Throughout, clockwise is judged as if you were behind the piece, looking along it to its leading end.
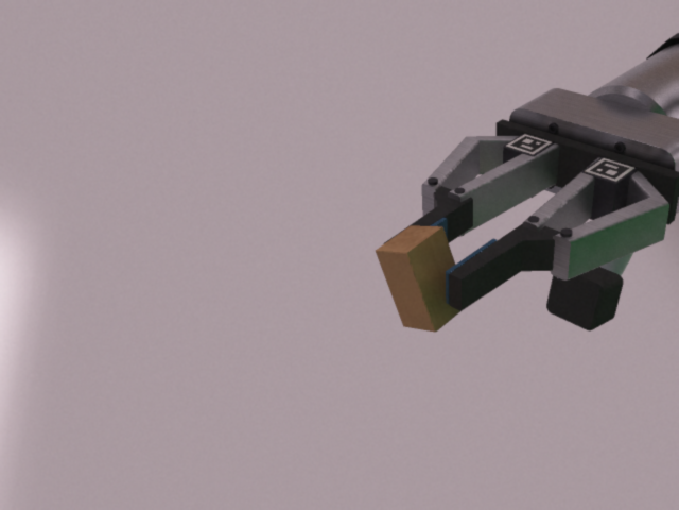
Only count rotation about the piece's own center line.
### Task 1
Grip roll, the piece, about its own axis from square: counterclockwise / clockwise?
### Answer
clockwise
